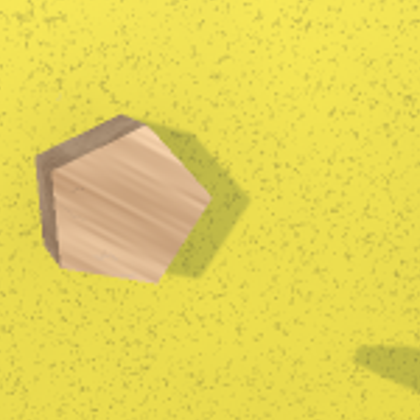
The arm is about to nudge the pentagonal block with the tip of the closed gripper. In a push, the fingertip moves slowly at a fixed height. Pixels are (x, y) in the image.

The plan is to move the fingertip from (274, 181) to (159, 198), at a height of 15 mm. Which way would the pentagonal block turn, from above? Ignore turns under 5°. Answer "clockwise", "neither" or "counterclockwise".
neither
